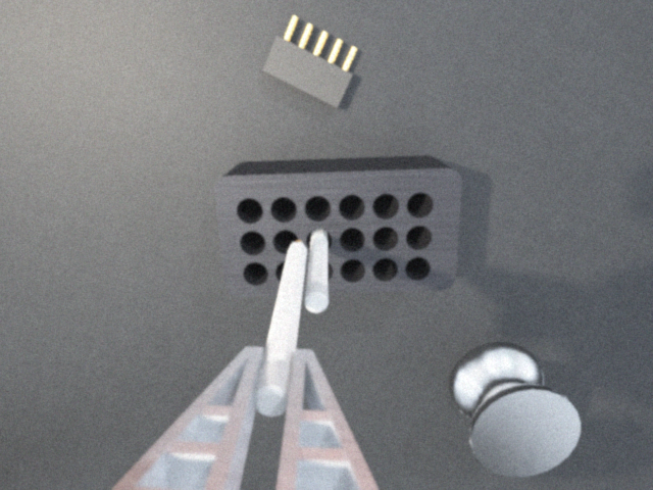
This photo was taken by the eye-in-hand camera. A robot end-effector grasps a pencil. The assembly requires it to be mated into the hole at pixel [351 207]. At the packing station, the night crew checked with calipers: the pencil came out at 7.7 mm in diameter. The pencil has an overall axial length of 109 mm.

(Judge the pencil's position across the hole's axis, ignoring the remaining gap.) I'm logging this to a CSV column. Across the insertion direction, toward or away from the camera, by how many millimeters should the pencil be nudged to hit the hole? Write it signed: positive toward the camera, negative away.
11.1
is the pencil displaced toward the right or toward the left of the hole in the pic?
toward the left
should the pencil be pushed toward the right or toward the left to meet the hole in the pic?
toward the right
